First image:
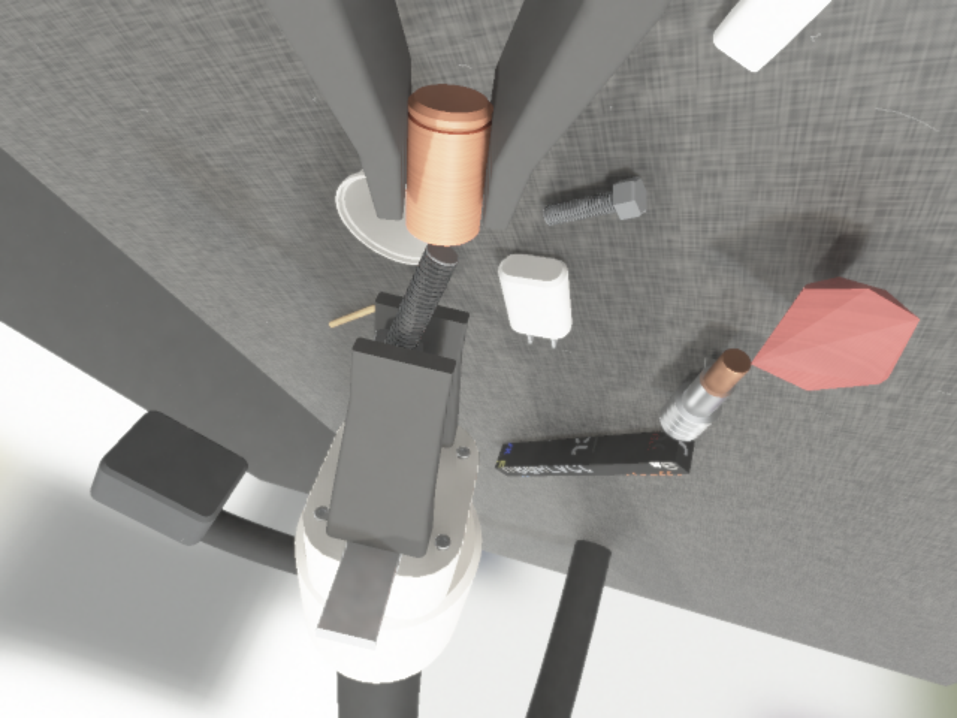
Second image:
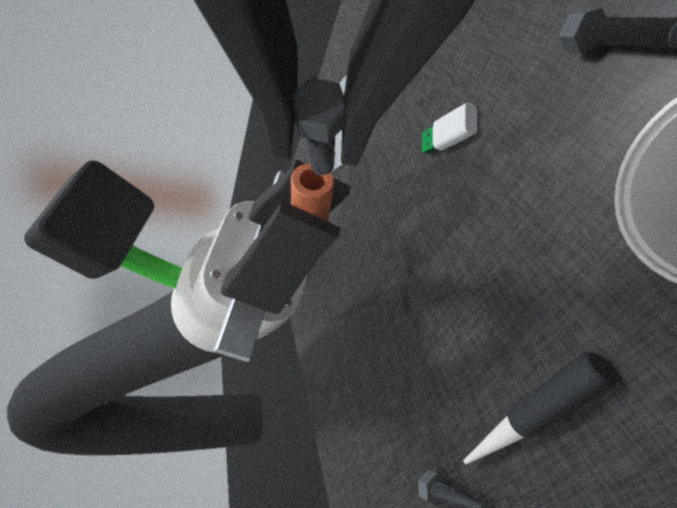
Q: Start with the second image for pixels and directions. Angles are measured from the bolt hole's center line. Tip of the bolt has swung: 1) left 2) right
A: 2

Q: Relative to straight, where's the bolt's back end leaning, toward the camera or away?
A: It's leaning toward the camera.

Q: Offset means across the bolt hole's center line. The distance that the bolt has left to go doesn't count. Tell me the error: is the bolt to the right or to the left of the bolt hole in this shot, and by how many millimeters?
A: To the right, 3.0 millimeters

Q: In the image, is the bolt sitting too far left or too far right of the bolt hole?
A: Right

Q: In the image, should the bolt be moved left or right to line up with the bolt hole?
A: Left
